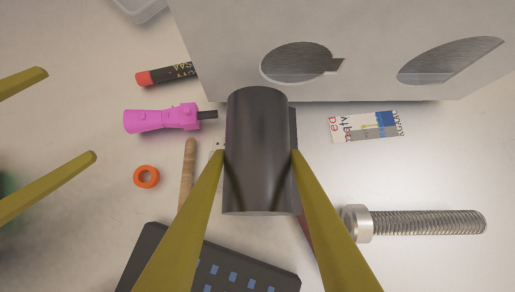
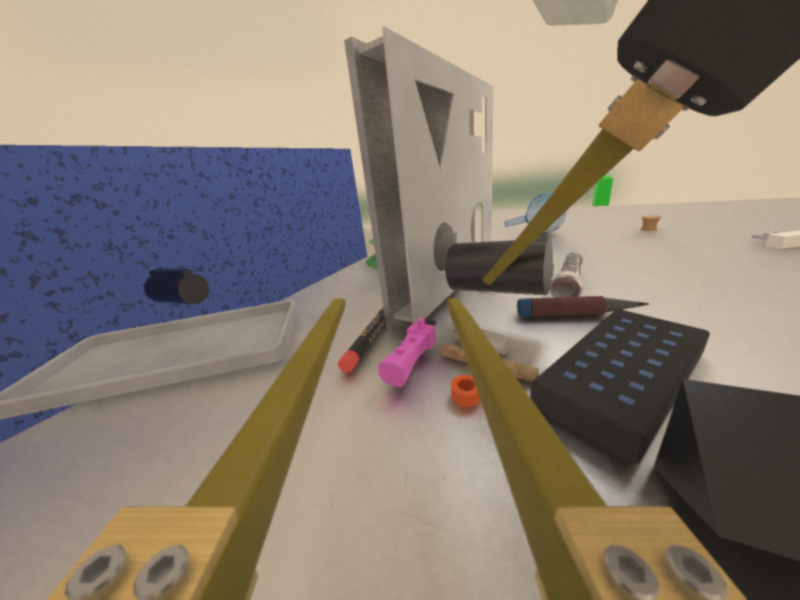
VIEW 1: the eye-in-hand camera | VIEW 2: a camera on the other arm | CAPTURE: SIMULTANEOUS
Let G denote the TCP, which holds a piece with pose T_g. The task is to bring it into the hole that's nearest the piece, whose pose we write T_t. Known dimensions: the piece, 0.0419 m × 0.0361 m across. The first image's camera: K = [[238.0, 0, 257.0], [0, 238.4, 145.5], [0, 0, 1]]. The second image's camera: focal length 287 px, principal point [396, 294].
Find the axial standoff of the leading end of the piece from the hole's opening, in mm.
19 mm

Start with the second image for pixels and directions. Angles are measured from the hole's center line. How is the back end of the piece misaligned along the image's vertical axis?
Tilted up

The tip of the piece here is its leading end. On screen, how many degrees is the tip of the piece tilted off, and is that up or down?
4°, down

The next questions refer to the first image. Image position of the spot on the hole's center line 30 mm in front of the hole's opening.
[299, 115]

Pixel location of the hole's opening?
[296, 66]

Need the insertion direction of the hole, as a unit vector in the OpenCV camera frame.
[-0.02, -0.97, 0.26]

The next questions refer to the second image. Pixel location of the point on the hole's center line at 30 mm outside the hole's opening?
[479, 248]

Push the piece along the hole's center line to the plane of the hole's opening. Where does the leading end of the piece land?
[433, 265]

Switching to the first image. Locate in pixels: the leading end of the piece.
[257, 103]

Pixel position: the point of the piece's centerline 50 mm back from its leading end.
[257, 187]

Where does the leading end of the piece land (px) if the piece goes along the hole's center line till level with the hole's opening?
[256, 75]

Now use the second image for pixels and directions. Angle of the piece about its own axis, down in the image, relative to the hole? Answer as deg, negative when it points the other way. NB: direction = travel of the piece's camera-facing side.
-24

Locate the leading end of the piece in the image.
[455, 267]

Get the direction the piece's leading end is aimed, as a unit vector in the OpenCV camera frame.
[-0.81, -0.06, 0.58]

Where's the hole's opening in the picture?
[444, 247]

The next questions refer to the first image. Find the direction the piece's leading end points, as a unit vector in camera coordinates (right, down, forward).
[0.00, -0.94, 0.33]

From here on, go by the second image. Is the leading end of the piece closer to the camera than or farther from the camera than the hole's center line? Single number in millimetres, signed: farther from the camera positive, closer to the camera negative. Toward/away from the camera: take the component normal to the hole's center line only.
-19

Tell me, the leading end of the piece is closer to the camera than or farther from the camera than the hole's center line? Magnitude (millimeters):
Closer, 19 mm

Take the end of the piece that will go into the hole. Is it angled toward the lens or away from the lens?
Away from the lens

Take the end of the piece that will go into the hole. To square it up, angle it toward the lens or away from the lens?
Toward the lens
